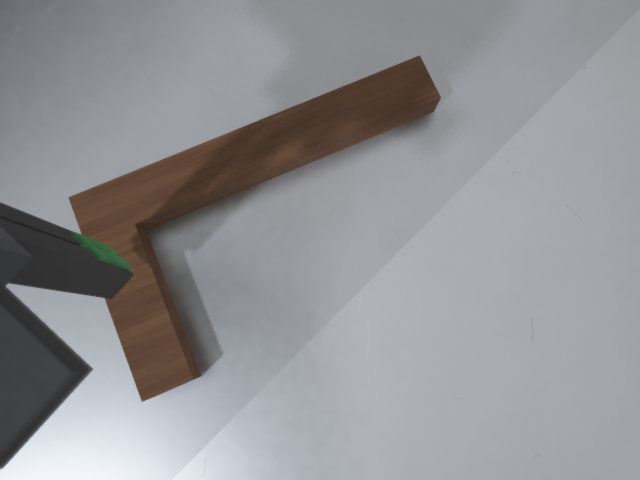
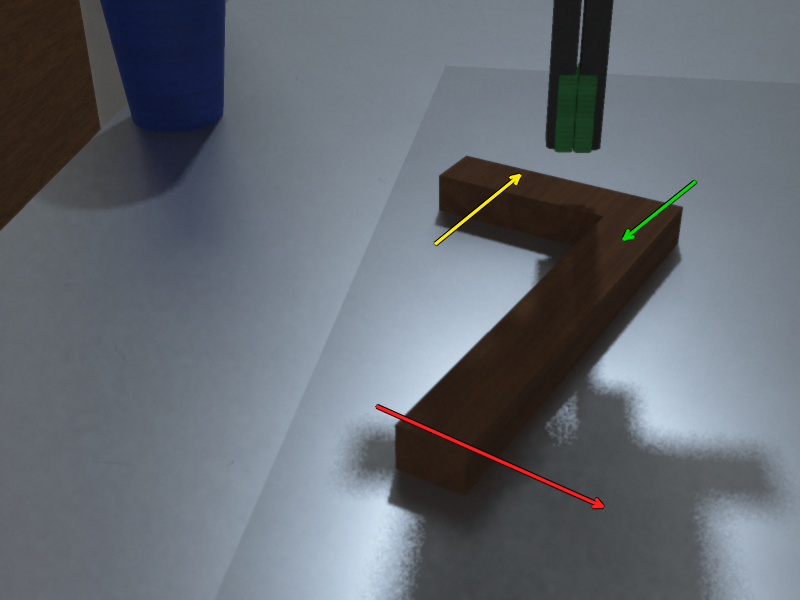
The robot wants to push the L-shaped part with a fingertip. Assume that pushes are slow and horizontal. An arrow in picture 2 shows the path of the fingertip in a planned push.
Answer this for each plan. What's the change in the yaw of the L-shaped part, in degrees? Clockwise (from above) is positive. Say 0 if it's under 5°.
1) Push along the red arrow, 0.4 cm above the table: -28
